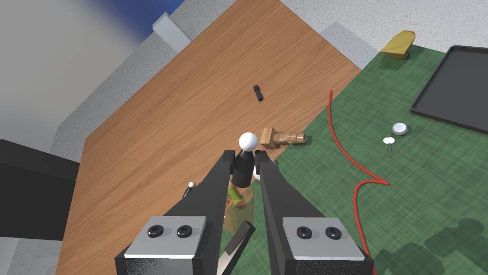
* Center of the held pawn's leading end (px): [241, 182]
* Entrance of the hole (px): [235, 193]
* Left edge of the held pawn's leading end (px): [232, 181]
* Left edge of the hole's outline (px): [225, 193]
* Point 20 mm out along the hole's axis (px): [234, 173]
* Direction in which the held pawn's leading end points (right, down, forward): [-0.15, 0.89, 0.42]
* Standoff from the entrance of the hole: 9 mm
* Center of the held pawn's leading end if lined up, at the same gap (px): [235, 183]
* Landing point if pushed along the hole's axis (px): [241, 191]
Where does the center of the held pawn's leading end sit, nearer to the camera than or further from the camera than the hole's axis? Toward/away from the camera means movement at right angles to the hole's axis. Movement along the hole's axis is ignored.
Further
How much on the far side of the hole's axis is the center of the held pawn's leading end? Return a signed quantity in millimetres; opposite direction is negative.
+2
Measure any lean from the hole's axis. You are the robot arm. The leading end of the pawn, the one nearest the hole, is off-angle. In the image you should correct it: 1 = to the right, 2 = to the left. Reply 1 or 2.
1
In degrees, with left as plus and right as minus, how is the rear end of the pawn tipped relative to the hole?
-10°
